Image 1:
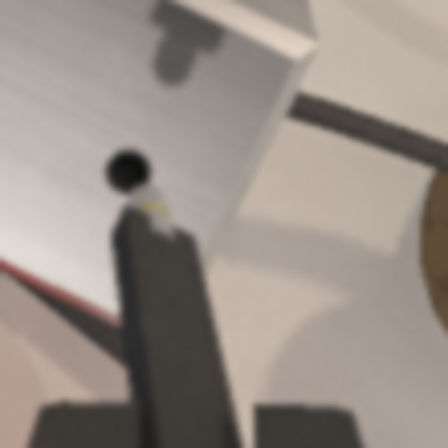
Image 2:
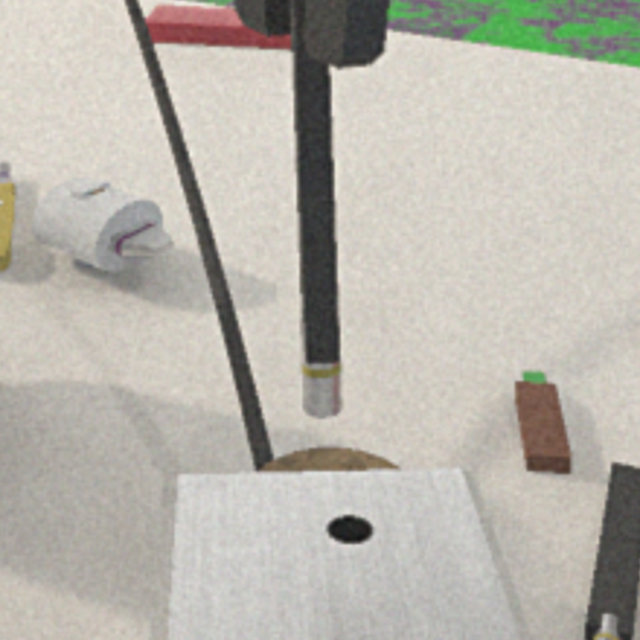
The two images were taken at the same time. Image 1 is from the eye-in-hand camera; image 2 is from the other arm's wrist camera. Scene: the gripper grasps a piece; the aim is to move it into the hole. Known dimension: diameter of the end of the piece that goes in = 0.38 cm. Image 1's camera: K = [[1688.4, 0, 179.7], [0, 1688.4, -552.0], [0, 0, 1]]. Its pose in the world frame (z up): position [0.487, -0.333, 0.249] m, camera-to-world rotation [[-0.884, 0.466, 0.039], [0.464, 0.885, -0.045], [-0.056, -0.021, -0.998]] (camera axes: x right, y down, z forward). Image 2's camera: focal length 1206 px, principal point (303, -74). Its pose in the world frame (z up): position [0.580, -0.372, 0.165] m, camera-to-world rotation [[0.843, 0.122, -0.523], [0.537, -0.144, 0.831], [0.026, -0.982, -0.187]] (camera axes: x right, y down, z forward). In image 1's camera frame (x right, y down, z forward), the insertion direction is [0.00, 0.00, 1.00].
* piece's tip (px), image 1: (147, 205)
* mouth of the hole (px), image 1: (128, 172)
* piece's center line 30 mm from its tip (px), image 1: (179, 390)
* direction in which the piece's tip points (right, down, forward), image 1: [-0.10, 0.00, 1.00]
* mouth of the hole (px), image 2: (350, 529)
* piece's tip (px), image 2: (323, 409)
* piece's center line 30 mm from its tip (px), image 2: (312, 100)
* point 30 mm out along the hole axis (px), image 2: (357, 231)
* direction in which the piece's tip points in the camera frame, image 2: [0.04, 1.00, 0.05]
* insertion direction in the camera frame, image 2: [-0.02, 0.99, 0.12]
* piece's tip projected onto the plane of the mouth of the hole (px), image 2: (320, 524)
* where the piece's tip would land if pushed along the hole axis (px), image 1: (149, 150)
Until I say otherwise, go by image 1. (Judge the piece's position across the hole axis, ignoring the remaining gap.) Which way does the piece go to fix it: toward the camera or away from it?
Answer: Away from the camera, 2 mm.
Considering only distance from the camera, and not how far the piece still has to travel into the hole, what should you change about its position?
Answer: Move it farther from the camera
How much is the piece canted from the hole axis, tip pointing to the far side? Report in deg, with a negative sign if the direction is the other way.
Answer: 1
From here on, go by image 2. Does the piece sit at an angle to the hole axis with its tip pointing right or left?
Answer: right
